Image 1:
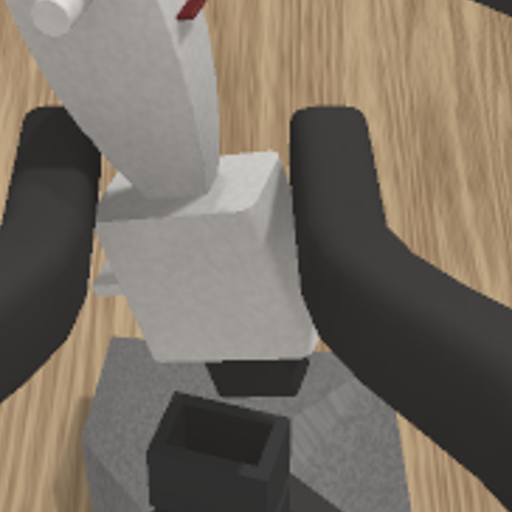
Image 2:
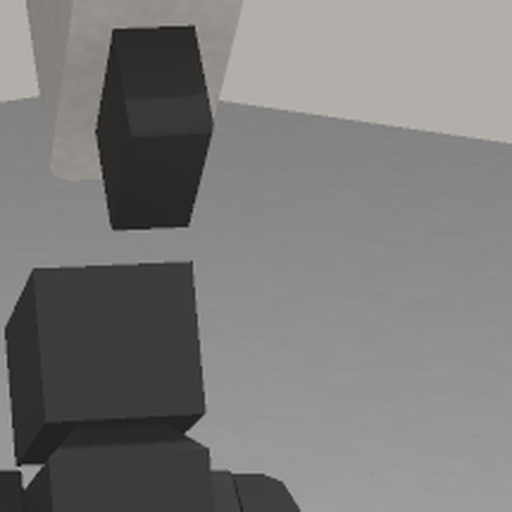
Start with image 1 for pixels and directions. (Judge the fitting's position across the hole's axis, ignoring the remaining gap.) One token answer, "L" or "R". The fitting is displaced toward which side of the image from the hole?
R
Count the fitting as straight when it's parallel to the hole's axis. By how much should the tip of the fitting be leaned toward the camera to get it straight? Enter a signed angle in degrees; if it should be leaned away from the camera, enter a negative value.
-6°
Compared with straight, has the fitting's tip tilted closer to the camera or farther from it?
Closer to the camera.
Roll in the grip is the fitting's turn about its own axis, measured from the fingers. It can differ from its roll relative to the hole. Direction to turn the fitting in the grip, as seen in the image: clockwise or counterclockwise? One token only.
counterclockwise
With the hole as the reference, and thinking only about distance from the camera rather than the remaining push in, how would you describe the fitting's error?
Further from the camera than the target
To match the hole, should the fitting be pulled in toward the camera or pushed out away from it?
Pulled in
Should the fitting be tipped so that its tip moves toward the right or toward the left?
Its tip should move toward the left.
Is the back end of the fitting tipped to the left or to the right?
left
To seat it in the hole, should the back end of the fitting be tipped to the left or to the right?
right
